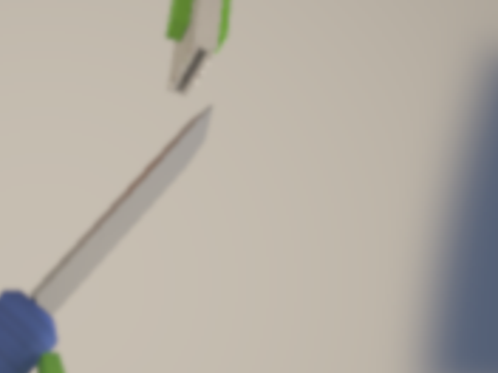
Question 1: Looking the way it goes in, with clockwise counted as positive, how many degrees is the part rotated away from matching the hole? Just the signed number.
-13
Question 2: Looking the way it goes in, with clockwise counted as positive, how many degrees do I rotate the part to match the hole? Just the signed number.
+13
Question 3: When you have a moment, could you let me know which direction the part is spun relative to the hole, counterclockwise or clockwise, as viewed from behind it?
Counterclockwise
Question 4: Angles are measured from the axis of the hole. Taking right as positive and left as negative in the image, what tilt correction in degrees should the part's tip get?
-29°
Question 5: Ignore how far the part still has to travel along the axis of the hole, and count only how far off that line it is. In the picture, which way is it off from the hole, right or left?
right
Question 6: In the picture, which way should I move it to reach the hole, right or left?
left
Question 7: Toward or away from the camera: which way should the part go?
Away from the camera
